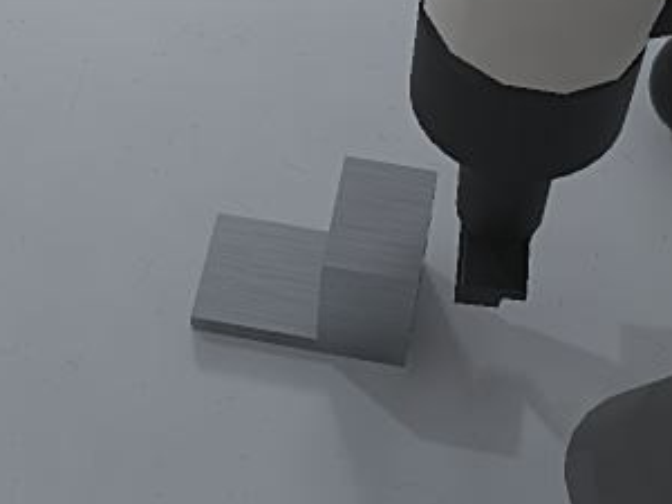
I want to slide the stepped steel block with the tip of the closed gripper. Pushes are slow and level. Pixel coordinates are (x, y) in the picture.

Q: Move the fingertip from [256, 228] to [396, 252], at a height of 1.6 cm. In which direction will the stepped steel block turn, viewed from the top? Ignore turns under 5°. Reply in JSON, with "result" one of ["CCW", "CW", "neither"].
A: {"result": "CW"}

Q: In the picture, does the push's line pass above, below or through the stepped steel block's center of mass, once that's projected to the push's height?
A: Above it

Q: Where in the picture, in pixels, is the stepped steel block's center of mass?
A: [355, 266]

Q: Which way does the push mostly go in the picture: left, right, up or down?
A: right
